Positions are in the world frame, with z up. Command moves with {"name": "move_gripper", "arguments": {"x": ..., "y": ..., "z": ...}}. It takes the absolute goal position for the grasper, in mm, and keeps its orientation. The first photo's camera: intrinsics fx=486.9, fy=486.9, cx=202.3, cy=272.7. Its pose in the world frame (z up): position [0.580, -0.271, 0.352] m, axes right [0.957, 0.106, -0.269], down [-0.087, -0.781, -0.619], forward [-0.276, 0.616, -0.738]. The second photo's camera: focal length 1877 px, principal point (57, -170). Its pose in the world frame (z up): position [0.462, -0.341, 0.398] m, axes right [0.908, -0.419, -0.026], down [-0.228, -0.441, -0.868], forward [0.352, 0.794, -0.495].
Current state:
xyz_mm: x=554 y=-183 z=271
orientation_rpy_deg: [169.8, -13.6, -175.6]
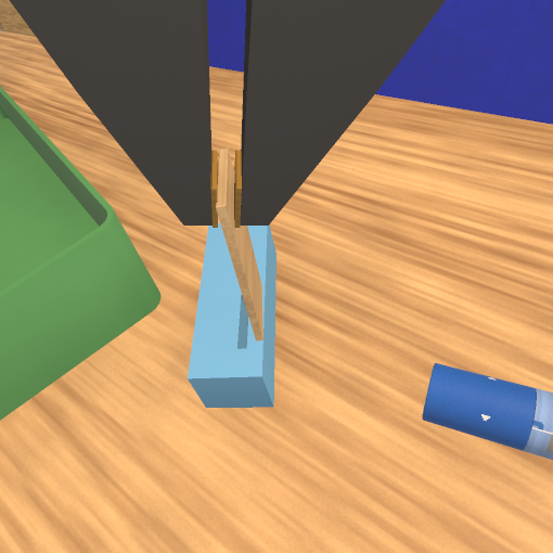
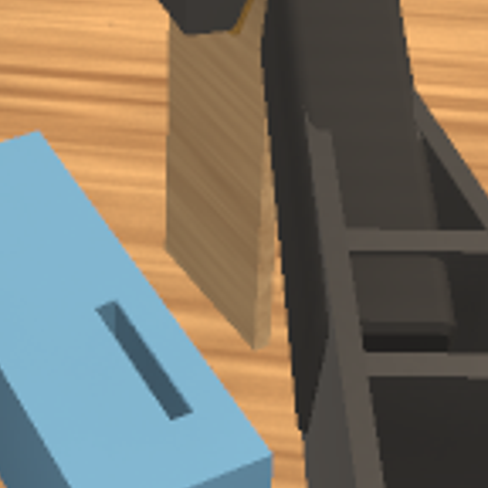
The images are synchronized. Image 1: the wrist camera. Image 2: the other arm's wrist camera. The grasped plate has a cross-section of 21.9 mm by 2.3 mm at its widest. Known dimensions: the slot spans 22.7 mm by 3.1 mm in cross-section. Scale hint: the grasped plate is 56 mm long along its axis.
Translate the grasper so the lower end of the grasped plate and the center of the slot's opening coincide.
{"name": "move_gripper", "arguments": {"x": 546, "y": -178, "z": 259}}
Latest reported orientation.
[169.8, -13.6, -175.6]
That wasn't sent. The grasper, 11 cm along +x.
{"name": "move_gripper", "arguments": {"x": 664, "y": -183, "z": 271}}
